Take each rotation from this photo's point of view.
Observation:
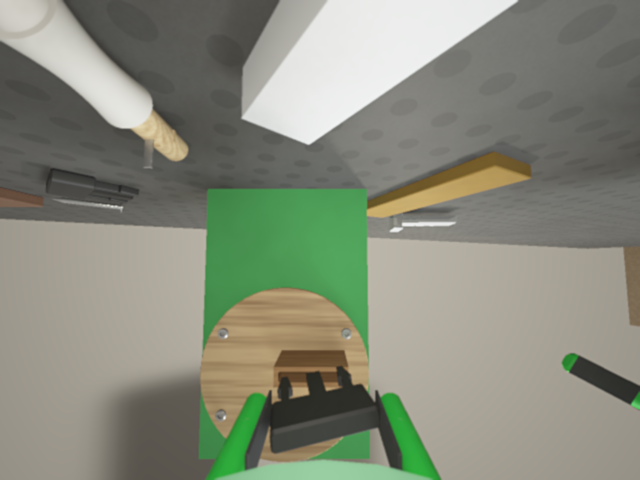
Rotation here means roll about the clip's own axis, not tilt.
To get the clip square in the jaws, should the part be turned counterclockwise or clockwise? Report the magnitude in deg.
Clockwise, 6.5°
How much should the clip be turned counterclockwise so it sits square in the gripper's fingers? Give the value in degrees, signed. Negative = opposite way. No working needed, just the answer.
-6.5
